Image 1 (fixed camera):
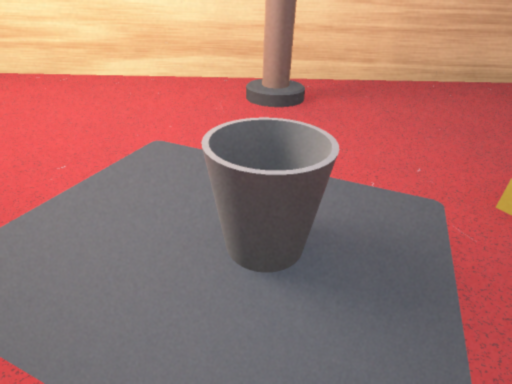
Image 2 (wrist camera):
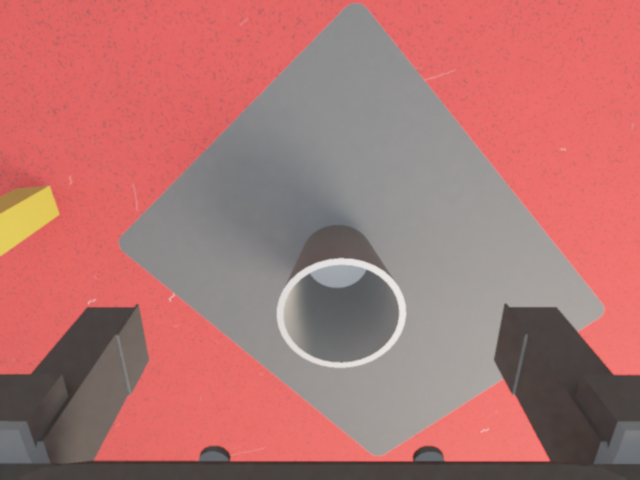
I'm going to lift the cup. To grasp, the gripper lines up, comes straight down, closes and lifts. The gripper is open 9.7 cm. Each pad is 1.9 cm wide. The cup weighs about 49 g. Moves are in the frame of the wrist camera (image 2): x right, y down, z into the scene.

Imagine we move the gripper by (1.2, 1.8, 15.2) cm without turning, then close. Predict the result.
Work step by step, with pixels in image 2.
Open fingertips: (259, 311) and (420, 311)
Their height above the table: 5.4 cm
Way in: clear.
The fingers overlap it by 1.8 cm from their tips.
Width at the pads: 7.0 cm
Once gripped, the pads press on it about 5° from head-on.
Weight: about 49 g
Center of mass: (338, 281), 0.9 cm horizontally from the middle of where it's gripped
The pads can hold that.
Answer: It's held firmly, and lifts cleanly.
